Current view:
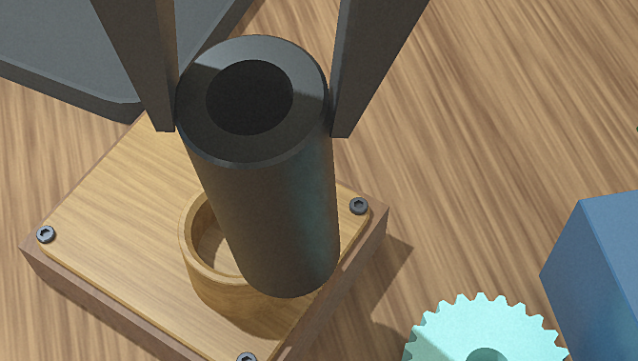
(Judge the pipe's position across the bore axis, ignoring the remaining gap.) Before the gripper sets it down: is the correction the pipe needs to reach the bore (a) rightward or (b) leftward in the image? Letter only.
b

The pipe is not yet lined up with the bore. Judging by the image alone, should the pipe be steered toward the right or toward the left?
Toward the left

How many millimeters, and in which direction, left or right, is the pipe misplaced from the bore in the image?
13.1 mm, right

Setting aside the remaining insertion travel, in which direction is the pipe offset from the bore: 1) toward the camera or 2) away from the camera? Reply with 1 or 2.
1

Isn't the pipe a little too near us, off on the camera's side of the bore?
Yes

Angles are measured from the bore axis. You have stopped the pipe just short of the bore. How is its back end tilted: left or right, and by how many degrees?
Left, 4°

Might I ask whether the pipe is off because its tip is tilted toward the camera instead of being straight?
No

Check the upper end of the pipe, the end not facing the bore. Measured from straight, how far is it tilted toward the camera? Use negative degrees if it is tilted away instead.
7°

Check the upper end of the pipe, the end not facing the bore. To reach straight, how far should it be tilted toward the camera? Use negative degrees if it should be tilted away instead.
-7°
